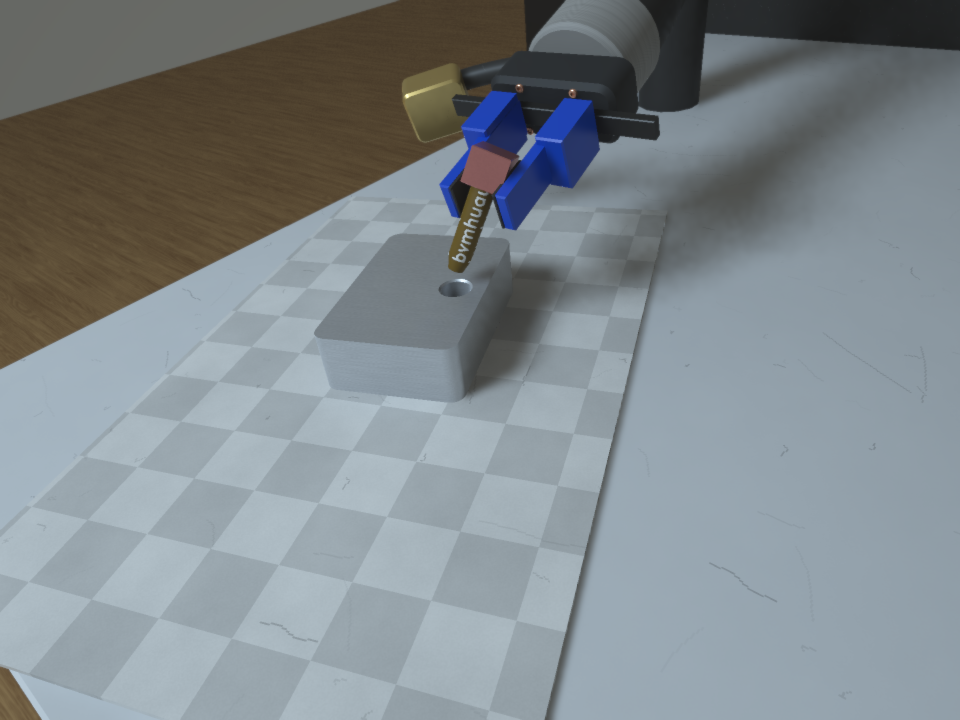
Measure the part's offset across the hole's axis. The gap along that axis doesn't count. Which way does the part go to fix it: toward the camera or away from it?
Toward the camera, 2 mm.
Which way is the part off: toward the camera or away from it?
Away from the camera, 2 mm.
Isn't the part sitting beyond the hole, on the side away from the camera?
Yes
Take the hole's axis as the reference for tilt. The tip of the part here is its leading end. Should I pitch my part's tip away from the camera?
Yes.
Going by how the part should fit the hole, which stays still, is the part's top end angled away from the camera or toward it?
The top end is angled 7 degrees away from the camera.
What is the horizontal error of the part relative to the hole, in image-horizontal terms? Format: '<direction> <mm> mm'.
right 1 mm
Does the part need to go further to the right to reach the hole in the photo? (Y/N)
N
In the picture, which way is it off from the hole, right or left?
right
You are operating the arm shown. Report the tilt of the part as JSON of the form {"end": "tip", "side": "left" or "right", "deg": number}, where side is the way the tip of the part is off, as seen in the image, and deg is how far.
{"end": "tip", "side": "left", "deg": 25}
